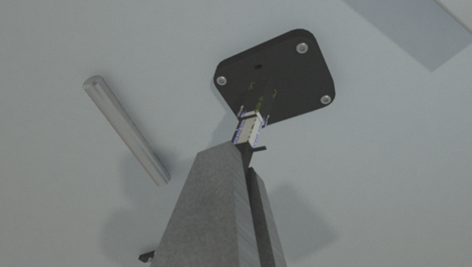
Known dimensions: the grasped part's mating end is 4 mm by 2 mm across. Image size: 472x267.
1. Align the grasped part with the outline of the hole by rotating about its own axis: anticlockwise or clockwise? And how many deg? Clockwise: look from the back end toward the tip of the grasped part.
Can't tell exactly from this view: somewhere between 21.0 degrees clockwise and 11.0 degrees anticlockwise. I'd look again from closer, or from another side.
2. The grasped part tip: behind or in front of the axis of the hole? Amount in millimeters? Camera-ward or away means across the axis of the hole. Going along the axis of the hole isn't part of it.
Behind, 2.5 mm
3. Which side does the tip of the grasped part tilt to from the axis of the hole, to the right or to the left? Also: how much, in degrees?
Right, 7.7 degrees
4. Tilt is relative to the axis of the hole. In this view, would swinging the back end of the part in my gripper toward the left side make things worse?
Yes
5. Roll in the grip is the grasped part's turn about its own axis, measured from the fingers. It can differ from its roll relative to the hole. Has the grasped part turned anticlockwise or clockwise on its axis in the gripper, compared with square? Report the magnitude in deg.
Hard to tell from this view: probably between 26.0 degrees clockwise and 6.0 degrees anticlockwise. I'd look again from closer, or from another side.
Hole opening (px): (257, 67)
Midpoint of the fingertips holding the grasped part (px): (232, 165)
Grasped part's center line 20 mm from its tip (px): (256, 106)
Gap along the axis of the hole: 5.6 mm
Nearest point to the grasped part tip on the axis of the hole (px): (256, 74)
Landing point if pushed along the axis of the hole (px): (267, 73)
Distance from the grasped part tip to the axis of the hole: 5.3 mm
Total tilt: 7.7 degrees
